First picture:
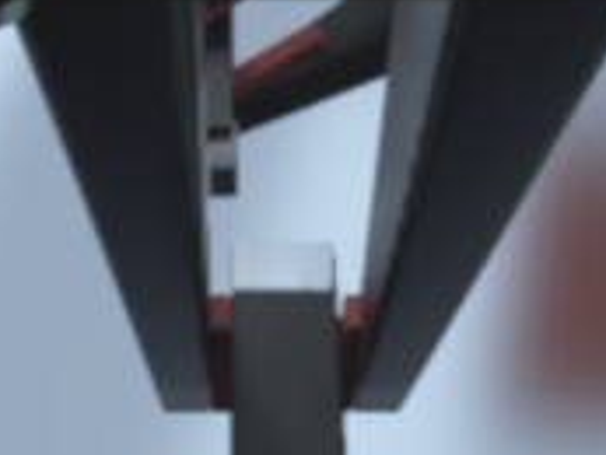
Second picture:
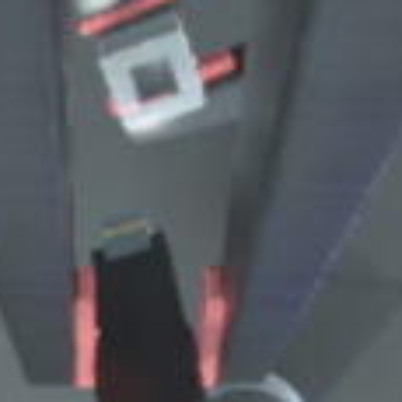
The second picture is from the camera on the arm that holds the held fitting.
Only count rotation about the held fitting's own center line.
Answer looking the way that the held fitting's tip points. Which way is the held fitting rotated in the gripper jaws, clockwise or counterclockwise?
counterclockwise

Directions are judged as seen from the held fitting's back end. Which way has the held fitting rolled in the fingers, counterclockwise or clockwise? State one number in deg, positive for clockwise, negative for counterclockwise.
-17
